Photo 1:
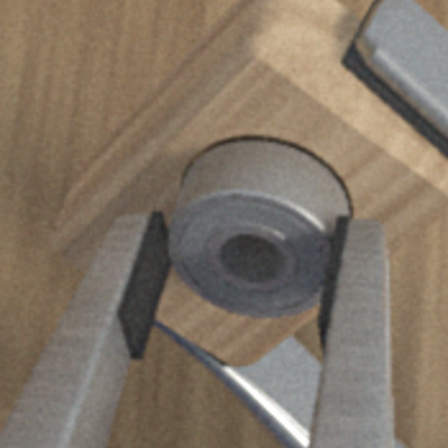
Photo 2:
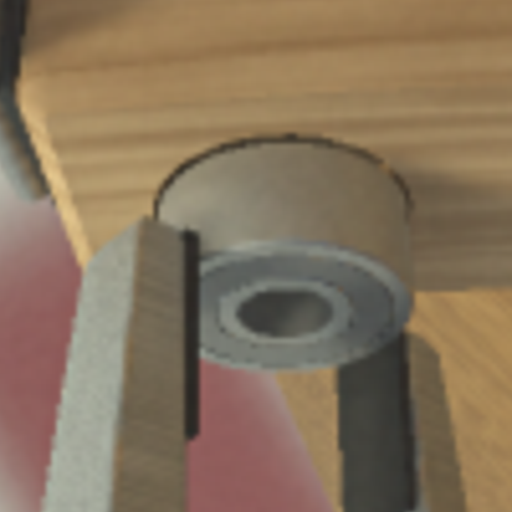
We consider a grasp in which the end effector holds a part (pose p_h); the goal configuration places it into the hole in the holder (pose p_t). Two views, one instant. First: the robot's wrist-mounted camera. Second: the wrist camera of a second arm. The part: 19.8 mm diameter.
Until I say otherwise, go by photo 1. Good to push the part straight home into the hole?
Yes. It's lined up and straight, so guide it straight in.
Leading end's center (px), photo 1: (265, 207)
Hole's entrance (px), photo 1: (265, 204)
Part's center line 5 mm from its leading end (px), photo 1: (257, 235)
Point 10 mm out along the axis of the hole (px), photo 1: (250, 263)
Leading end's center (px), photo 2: (282, 218)
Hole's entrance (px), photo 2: (282, 213)
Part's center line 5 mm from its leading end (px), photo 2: (284, 271)
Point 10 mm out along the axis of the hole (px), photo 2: (285, 321)
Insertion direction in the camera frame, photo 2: [-0.03, -0.93, 0.37]
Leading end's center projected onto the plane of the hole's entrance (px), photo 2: (282, 213)
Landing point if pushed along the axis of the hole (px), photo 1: (265, 204)
